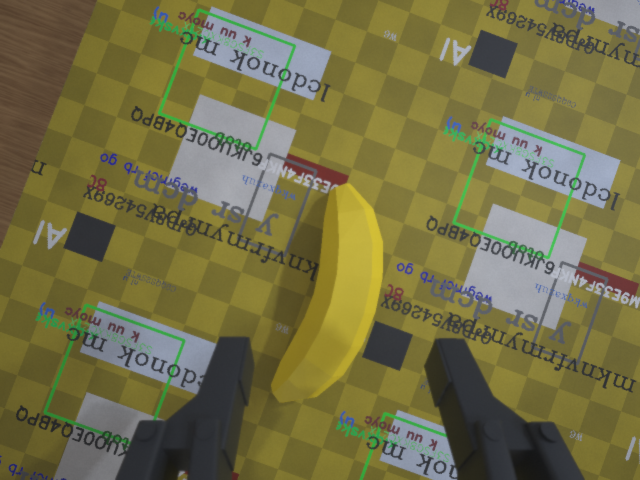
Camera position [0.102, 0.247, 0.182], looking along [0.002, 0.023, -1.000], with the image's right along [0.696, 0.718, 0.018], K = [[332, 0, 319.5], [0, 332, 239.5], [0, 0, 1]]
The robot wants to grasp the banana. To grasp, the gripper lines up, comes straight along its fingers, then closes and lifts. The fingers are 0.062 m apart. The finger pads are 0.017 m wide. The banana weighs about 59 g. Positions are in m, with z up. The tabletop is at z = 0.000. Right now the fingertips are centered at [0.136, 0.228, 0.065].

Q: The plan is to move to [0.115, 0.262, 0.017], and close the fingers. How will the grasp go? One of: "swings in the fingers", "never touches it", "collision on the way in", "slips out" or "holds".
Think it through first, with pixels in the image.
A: Open fingertips: [291, 242] and [415, 244]
Their height above the table: 0.017 m
Way in: clear.
The fingers overlap it by 0.022 m from their tips.
Width at the pads: 0.031 m
Once gripped, the pads press on it about 5° from head-on.
Weight: about 59 g
Center of mass: [336, 300]
The pads can hold that.
Answer: holds
